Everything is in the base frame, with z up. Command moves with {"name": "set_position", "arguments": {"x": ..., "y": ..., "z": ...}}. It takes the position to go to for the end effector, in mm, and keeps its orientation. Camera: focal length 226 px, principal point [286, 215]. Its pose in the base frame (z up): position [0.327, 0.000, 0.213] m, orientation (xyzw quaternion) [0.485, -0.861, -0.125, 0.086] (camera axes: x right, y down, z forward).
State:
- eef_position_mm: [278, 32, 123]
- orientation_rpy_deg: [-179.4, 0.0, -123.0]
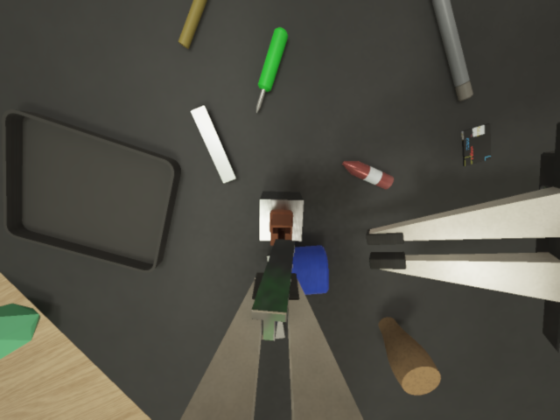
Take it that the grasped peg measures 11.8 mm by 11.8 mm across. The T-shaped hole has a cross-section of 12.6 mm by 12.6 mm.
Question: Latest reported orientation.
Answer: [-179.4, 0.0, -123.0]
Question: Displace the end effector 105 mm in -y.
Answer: {"name": "set_position", "arguments": {"x": 278, "y": -73, "z": 123}}
